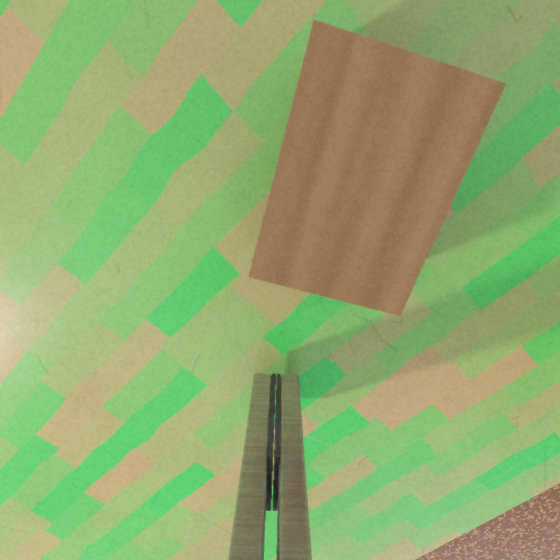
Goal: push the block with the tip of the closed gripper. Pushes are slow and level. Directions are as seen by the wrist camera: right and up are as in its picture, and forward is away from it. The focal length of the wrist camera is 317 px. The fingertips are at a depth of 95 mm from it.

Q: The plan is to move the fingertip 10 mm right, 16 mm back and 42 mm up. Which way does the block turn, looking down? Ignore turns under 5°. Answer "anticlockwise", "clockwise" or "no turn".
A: no turn

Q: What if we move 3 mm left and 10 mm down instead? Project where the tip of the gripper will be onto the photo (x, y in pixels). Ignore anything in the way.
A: [266, 430]

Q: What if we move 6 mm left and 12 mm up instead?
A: [254, 357]

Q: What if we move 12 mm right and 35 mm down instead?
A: [314, 514]
